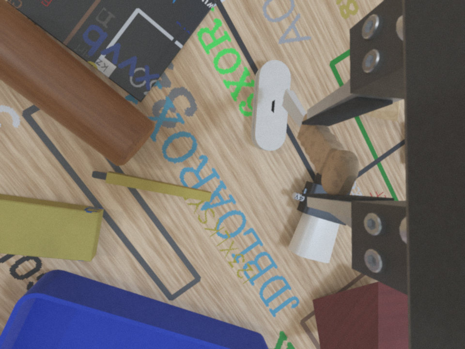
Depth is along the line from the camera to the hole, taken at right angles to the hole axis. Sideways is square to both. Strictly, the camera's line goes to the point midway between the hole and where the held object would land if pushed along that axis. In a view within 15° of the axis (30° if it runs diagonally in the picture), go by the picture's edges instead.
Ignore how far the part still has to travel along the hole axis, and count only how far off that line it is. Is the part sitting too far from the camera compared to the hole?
Yes
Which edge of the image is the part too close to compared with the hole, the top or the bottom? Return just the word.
top
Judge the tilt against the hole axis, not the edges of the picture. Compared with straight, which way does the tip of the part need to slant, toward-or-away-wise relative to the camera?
Toward the camera
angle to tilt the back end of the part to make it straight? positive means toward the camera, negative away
-18.9°
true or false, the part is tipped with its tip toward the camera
false
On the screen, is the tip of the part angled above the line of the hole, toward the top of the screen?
Yes
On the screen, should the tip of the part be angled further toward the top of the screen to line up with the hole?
No
